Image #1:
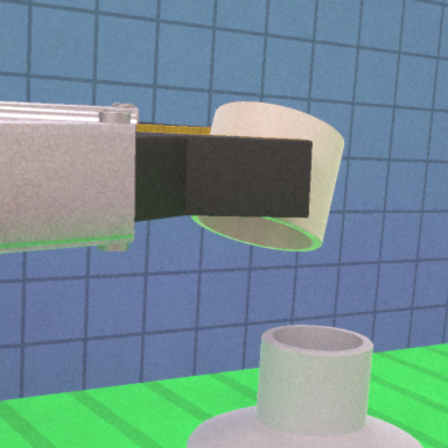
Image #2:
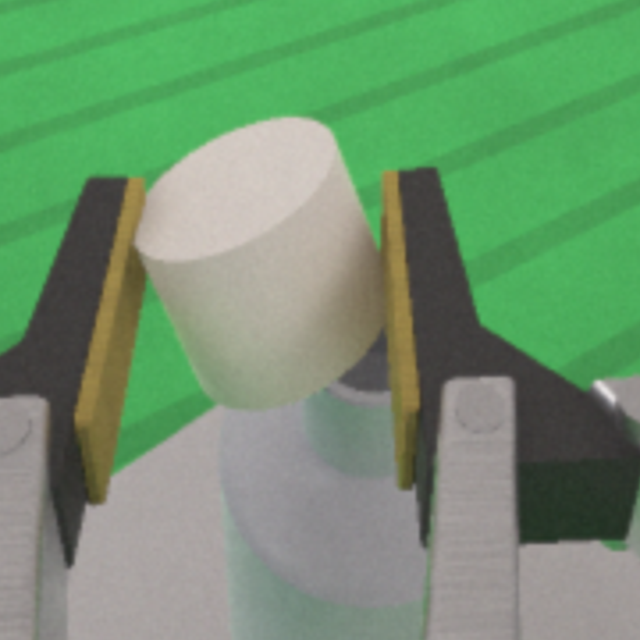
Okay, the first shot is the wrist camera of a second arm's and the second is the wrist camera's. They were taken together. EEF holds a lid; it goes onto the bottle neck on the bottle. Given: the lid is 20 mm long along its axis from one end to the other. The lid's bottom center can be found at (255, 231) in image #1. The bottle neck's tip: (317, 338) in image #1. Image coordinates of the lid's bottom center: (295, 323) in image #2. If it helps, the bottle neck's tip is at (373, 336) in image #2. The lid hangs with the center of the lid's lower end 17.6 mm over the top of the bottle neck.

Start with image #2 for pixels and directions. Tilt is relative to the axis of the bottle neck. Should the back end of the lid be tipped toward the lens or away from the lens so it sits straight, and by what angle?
Toward the lens, 12°
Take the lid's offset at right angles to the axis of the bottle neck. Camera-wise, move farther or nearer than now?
Farther
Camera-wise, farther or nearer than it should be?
Nearer
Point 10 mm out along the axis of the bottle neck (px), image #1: (322, 284)
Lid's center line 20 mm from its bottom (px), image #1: (279, 132)
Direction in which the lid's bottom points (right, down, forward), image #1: [-0.21, 0.96, -0.20]
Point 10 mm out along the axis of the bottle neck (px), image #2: (374, 285)
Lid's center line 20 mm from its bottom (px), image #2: (235, 185)
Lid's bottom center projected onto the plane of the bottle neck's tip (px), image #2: (296, 418)
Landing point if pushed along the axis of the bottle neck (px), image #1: (249, 322)
